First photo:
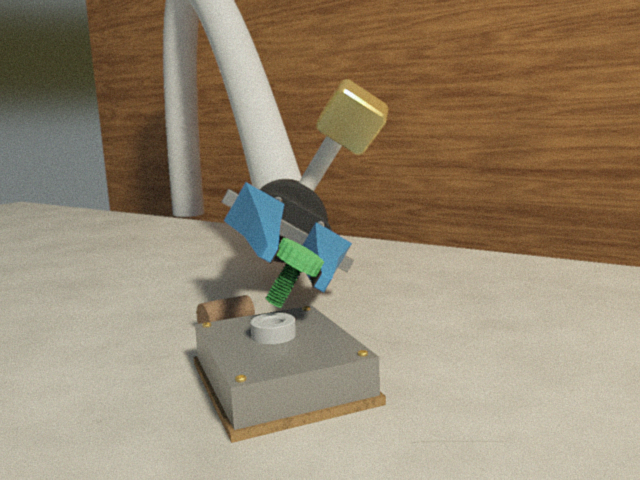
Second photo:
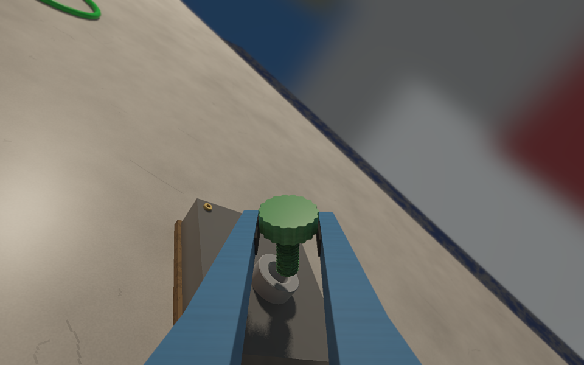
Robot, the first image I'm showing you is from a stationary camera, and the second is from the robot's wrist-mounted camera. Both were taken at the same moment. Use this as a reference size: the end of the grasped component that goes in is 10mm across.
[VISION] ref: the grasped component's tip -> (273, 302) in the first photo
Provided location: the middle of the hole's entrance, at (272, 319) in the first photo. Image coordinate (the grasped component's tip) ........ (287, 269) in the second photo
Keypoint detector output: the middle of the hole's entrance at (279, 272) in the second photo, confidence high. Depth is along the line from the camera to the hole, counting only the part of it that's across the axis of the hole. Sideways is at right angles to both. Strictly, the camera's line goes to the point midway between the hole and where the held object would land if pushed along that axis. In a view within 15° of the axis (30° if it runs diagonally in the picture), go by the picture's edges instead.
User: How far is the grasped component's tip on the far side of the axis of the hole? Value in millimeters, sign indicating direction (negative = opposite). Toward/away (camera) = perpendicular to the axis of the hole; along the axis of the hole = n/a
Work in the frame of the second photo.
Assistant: -5.0
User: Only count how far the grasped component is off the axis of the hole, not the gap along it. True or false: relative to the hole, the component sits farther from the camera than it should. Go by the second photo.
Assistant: False
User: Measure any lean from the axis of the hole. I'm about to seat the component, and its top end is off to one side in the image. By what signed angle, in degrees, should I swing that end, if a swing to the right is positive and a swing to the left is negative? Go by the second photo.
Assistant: 28.5°
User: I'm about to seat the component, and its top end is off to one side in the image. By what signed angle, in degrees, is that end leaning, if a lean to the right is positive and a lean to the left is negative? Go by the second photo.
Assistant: -28.5°
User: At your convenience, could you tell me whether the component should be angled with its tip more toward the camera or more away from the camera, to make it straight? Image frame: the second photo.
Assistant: Toward
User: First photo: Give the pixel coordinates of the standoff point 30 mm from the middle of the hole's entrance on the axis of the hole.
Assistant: (269, 261)
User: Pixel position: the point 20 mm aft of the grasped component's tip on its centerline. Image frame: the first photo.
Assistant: (292, 268)
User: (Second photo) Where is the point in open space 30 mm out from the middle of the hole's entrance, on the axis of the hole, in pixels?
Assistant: (318, 227)
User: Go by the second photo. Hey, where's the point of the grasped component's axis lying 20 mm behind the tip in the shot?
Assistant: (288, 232)
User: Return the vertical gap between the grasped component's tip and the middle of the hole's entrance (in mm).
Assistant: 7.3
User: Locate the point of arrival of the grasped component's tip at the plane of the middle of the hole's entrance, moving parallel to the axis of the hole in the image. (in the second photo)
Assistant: (278, 279)
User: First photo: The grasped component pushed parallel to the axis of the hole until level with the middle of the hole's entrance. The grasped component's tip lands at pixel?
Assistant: (273, 316)
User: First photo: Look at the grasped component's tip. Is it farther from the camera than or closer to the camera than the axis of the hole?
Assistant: Farther
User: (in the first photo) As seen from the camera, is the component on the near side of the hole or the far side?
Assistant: far
